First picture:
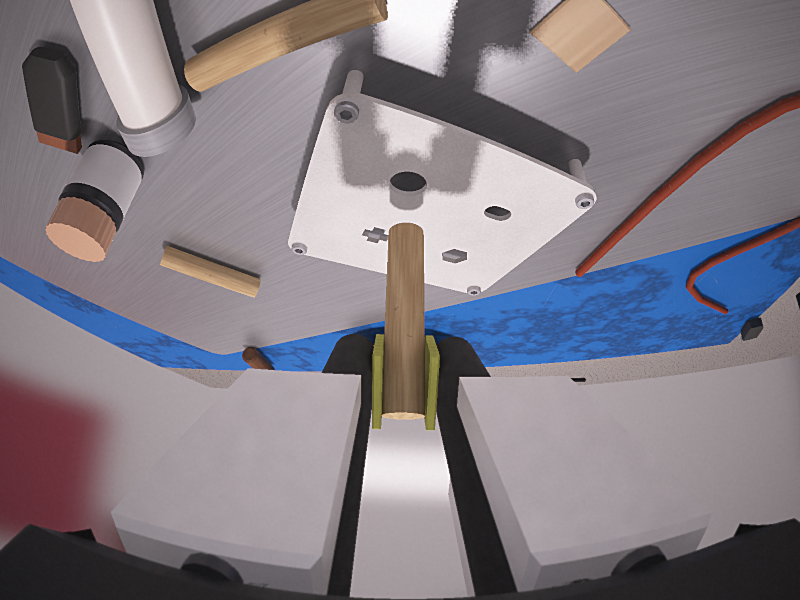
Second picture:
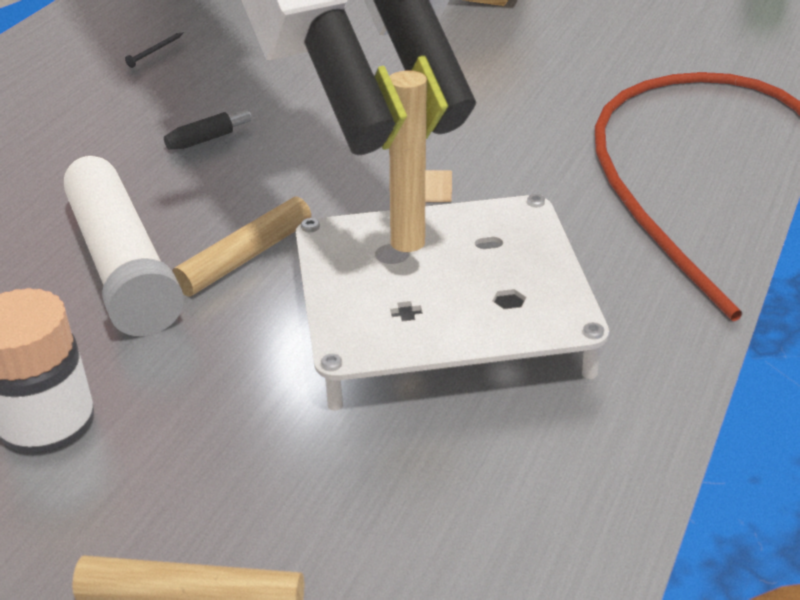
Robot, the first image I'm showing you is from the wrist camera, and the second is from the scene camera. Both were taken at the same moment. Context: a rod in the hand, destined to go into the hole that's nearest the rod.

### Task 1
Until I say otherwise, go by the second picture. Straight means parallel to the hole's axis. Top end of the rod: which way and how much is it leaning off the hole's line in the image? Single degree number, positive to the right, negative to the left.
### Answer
2°
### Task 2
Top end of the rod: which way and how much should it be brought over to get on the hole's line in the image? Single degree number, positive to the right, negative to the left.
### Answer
-2°
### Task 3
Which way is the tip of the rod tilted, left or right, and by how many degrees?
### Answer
Left, 2 degrees
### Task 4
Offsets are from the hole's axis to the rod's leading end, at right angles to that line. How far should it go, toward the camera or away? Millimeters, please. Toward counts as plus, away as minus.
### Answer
-10 mm
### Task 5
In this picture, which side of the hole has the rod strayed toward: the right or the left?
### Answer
It has strayed toward the right.
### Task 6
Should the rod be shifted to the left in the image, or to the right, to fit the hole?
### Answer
It should be shifted to the left.
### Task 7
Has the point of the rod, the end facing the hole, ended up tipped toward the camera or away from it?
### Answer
Toward the camera
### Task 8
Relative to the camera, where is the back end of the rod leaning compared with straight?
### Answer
Away from the camera
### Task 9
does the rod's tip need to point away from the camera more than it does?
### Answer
yes
